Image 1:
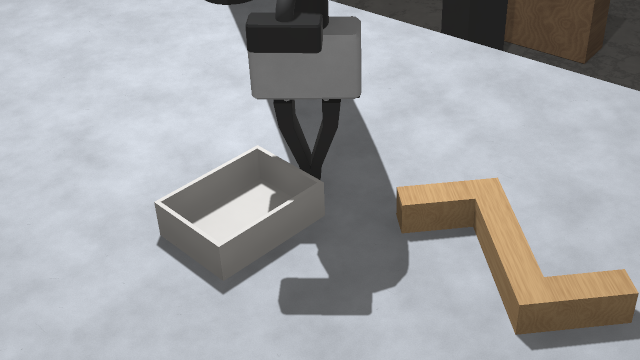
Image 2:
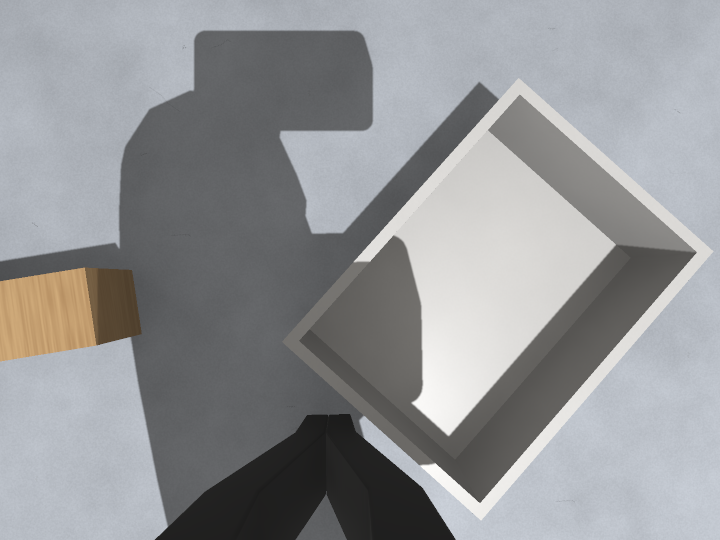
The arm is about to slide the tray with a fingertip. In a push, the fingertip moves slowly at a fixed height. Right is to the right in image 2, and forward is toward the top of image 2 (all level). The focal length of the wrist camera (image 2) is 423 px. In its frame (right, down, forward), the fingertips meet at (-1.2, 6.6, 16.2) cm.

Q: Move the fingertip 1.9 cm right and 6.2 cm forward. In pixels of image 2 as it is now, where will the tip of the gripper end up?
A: (377, 280)

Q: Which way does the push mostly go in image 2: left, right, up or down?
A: up

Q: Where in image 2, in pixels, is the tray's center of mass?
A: (478, 293)

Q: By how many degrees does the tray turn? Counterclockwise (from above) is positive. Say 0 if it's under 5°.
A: -29

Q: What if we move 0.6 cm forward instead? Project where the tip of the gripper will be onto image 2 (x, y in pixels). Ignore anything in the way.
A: (328, 428)

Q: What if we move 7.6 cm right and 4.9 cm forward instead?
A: (525, 313)
